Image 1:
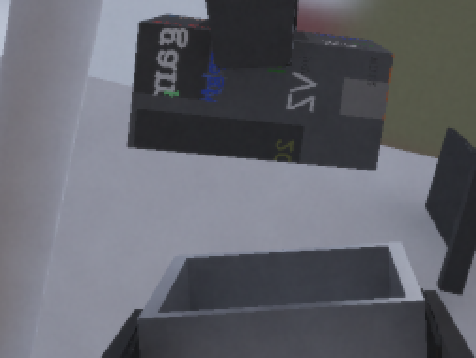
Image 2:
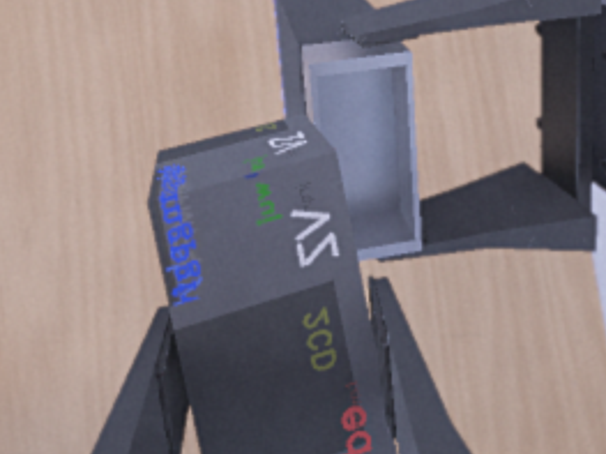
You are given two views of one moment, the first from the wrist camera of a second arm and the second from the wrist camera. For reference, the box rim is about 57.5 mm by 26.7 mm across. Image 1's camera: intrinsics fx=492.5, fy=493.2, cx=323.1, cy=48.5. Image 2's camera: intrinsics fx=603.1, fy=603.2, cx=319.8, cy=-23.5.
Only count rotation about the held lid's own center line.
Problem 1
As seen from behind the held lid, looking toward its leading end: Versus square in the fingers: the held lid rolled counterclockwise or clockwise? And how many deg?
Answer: 5 degrees counterclockwise

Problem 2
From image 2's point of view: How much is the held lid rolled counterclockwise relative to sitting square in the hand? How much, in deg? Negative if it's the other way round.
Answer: 5

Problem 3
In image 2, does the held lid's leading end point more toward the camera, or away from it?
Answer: away

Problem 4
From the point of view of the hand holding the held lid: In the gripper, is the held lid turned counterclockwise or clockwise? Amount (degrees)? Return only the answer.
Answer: 5 degrees counterclockwise

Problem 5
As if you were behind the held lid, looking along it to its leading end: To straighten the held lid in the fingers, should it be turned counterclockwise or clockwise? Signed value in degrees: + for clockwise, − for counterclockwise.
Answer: 5
